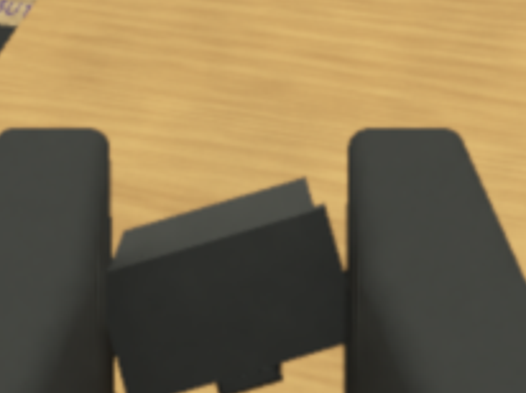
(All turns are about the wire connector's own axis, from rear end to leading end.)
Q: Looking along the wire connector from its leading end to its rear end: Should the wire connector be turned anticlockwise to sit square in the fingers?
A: Yes
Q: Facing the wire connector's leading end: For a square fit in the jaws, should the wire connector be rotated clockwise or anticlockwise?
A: Anticlockwise
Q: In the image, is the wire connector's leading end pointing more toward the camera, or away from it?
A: Away
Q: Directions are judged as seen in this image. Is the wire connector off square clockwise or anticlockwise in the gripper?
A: Anticlockwise
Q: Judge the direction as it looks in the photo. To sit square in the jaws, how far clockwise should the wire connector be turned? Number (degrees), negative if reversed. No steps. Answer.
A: 16
